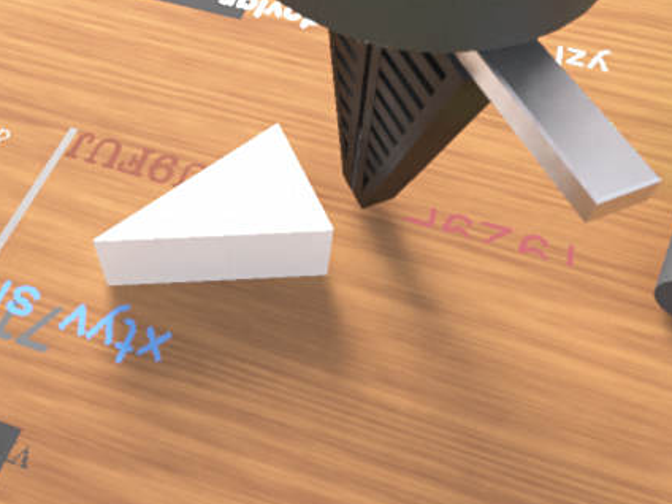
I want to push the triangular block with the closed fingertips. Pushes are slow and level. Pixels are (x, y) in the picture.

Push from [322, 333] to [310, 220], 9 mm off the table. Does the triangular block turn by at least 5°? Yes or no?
Yes
